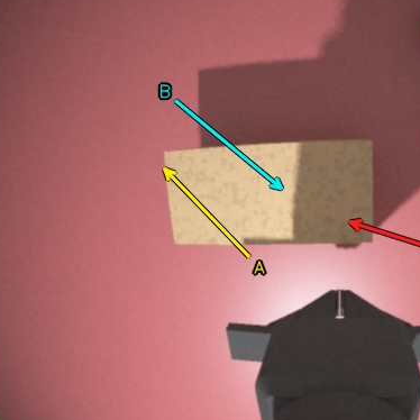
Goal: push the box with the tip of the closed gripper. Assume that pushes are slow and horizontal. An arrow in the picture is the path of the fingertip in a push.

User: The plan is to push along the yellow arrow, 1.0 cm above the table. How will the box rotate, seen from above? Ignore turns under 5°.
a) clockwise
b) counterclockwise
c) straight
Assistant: a
